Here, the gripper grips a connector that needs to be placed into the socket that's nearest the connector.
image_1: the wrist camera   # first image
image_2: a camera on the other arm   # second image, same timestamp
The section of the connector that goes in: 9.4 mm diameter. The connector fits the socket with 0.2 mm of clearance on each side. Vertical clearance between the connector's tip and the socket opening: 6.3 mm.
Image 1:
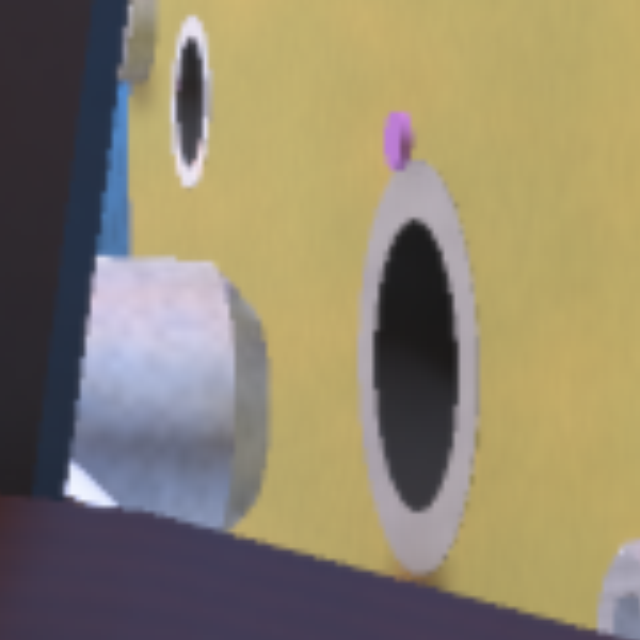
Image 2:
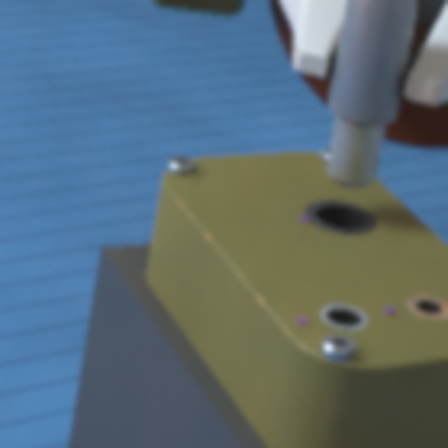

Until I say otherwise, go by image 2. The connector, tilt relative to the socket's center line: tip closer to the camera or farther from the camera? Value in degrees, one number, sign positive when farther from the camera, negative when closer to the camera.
1.5

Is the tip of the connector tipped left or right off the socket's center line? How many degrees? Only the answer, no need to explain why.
0.3° right

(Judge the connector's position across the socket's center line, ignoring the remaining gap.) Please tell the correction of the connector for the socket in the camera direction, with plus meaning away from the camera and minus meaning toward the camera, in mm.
-3 mm

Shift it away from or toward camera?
Toward
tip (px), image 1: [247, 407]
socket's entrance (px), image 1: [415, 364]
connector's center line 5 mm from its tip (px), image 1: [96, 401]
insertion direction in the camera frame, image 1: [1.00, 0.03, 0.06]
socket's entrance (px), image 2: [340, 217]
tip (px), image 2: [350, 180]
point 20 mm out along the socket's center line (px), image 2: [359, 115]
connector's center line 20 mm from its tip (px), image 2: [368, 78]
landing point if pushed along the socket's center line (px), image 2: [344, 211]
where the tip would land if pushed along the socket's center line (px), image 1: [436, 411]
